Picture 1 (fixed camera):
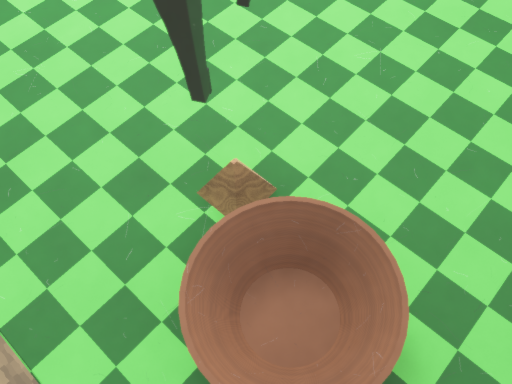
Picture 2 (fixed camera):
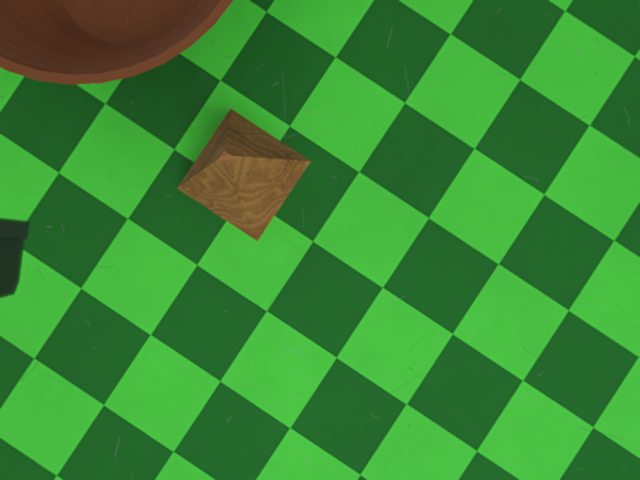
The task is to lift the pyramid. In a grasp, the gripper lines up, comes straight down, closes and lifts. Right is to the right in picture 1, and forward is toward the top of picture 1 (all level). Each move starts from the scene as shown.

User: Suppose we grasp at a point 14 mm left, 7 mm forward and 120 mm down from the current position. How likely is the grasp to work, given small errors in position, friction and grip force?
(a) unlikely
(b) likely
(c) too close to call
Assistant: a

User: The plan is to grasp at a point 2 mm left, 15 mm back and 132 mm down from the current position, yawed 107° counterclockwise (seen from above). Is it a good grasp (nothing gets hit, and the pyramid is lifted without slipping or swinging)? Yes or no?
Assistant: No

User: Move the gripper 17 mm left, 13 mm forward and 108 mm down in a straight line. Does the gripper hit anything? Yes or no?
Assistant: No
